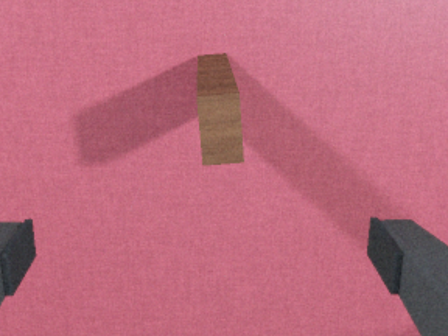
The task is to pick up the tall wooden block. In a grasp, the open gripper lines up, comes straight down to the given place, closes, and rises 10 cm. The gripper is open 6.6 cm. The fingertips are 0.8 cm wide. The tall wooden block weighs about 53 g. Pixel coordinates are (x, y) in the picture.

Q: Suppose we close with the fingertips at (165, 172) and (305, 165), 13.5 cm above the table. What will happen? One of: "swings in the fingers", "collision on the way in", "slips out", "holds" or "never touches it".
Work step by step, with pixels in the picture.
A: Way in: clear.
Between the pads: nothing. They close 0.6 cm short of it.
Answer: never touches it
